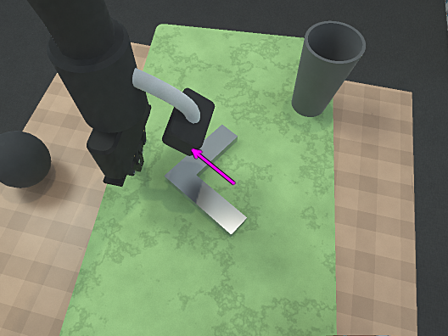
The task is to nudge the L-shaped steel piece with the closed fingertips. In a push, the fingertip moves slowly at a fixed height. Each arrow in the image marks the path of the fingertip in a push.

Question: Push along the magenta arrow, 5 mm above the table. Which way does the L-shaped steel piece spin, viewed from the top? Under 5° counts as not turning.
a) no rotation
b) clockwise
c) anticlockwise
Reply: c
